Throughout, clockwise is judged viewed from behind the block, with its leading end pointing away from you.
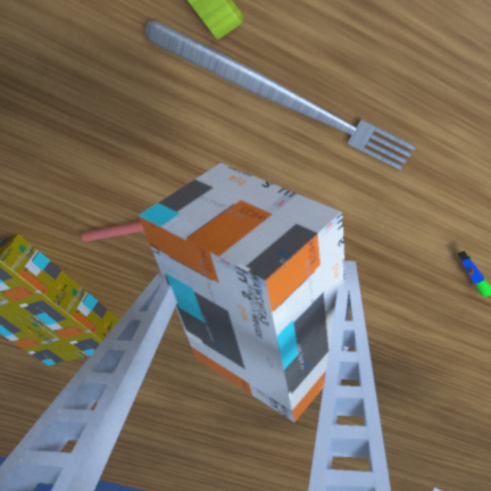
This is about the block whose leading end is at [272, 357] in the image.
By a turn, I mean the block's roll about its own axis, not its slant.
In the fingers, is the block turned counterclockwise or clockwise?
Clockwise
